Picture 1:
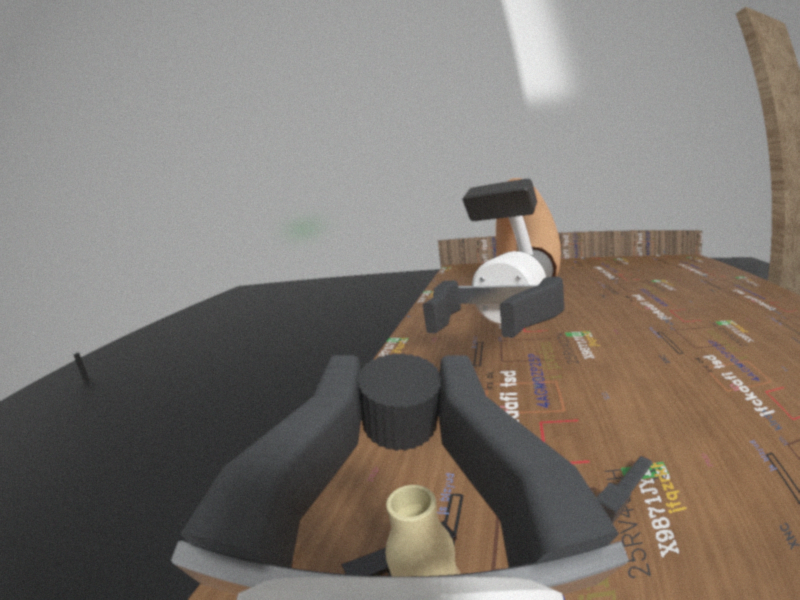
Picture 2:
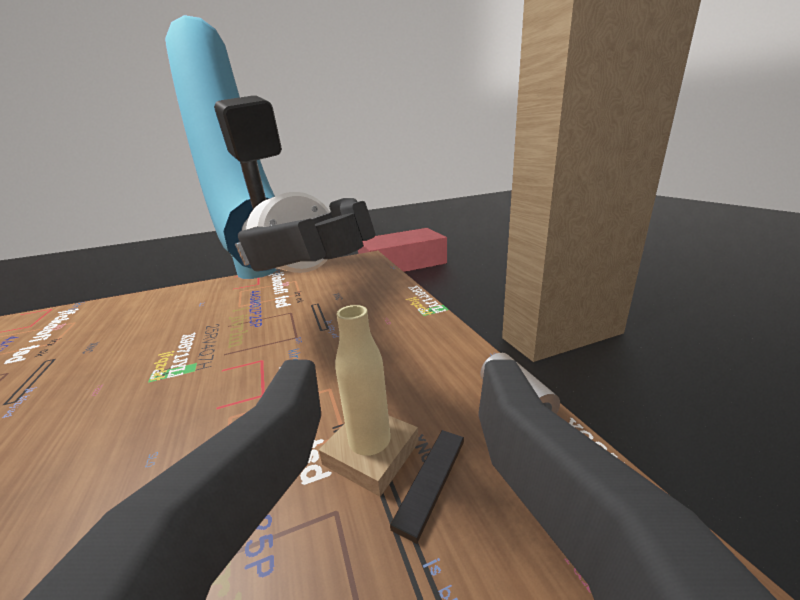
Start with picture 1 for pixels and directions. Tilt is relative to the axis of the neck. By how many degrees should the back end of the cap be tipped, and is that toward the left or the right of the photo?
6°, toward the left.
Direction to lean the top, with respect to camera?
Away from the camera.
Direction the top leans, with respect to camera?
Toward the camera.
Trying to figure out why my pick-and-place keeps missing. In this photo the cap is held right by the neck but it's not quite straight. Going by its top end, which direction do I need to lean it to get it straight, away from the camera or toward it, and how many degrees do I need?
Away from the camera, 12°
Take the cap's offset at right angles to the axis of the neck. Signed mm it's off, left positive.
-0.9 mm
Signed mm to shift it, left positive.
0.9 mm
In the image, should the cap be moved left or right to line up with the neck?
Left
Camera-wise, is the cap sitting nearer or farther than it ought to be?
farther
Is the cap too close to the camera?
No.
